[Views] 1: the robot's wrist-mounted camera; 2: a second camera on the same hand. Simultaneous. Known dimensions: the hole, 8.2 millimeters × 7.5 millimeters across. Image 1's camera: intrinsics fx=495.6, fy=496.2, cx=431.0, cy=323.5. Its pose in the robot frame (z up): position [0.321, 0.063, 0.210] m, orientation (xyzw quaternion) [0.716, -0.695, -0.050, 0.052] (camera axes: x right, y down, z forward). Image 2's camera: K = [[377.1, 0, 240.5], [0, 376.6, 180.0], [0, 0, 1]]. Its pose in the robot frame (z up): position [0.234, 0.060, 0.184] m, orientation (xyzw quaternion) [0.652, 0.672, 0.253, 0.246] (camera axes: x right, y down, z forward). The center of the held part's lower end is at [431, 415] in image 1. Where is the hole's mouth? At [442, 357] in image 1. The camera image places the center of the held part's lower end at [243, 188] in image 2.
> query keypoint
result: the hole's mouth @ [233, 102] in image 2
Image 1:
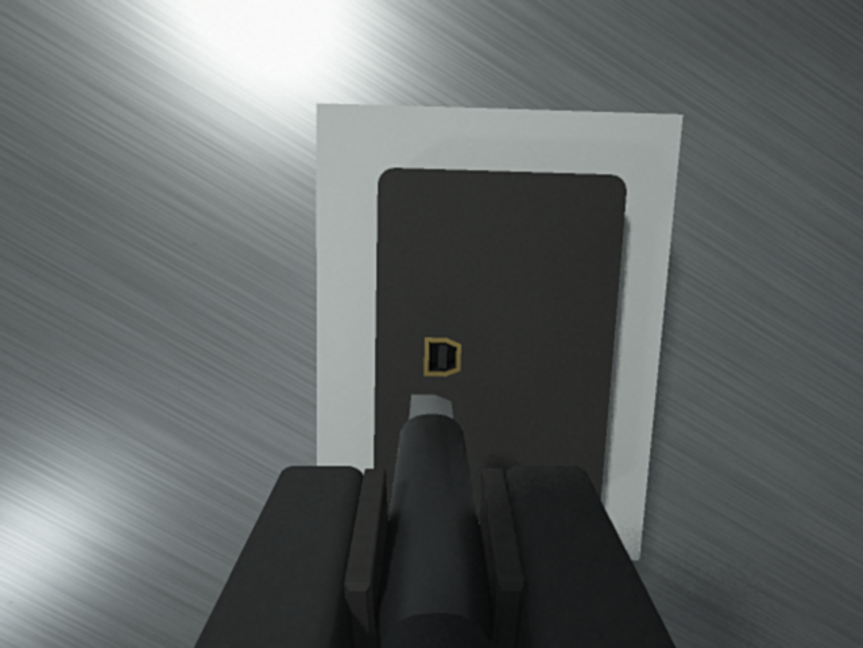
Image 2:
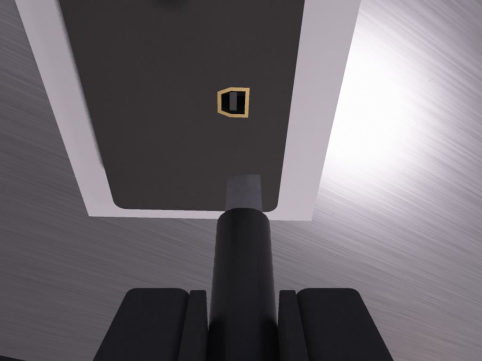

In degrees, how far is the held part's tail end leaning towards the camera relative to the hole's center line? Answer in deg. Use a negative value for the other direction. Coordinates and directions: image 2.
3
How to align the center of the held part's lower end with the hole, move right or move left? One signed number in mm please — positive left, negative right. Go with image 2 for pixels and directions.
3
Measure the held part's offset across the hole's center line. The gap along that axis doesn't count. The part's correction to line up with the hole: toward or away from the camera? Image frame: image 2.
Away
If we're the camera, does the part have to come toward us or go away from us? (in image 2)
away from us
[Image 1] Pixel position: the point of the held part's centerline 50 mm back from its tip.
[435, 631]
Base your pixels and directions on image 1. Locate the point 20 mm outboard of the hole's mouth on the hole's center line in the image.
[444, 375]
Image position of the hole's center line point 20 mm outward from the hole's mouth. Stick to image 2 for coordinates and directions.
[231, 139]
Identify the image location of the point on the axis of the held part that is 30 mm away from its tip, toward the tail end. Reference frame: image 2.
[243, 303]
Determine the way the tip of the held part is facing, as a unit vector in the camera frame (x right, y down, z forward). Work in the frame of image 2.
[0.01, -0.62, 0.79]
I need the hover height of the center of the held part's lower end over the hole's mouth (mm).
42 mm
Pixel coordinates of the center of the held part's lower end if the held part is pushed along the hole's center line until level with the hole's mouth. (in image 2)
[242, 96]
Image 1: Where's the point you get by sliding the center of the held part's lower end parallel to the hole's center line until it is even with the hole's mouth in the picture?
[431, 364]
